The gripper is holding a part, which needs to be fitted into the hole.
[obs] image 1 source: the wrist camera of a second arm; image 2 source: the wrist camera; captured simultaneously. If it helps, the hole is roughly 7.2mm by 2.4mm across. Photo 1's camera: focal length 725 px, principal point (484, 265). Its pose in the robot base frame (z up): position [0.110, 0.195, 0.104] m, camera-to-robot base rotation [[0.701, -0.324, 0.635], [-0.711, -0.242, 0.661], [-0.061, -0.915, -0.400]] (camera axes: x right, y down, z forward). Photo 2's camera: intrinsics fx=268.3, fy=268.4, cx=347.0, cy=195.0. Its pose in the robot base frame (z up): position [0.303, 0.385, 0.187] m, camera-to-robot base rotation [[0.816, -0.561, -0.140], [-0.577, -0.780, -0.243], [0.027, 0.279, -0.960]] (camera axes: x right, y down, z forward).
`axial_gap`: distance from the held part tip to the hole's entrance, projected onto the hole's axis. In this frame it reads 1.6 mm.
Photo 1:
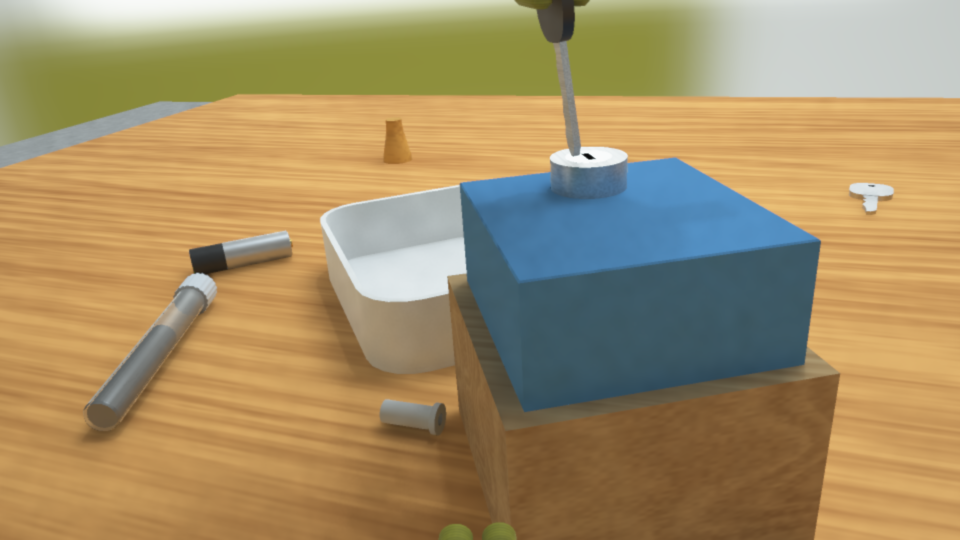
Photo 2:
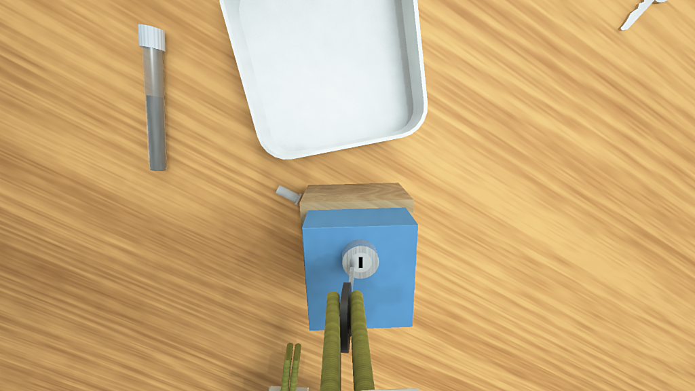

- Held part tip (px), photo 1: (575, 155)
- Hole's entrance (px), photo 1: (588, 156)
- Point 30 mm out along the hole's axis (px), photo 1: (588, 43)
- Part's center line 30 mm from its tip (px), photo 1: (558, 41)
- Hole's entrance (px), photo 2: (360, 262)
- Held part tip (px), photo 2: (352, 269)
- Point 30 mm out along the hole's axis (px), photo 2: (365, 295)
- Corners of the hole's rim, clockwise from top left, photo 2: (358, 257), (362, 256), (362, 268), (358, 268)
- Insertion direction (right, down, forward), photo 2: [-0.03, -0.28, 0.96]
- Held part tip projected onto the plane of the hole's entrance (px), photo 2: (352, 267)
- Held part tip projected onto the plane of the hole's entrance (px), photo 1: (575, 161)
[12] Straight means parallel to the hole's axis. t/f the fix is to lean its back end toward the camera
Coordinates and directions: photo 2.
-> false
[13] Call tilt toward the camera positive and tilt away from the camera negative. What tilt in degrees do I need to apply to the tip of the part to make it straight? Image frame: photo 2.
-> +6°
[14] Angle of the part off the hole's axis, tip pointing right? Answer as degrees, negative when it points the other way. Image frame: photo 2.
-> 6
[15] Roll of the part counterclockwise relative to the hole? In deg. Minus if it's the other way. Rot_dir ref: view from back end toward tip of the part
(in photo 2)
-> 0
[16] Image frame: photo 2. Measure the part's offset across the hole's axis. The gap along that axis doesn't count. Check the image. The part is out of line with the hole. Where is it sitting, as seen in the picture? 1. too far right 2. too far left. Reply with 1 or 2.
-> 2
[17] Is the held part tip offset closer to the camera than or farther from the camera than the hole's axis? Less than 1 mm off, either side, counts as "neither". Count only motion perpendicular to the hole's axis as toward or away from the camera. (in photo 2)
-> Farther
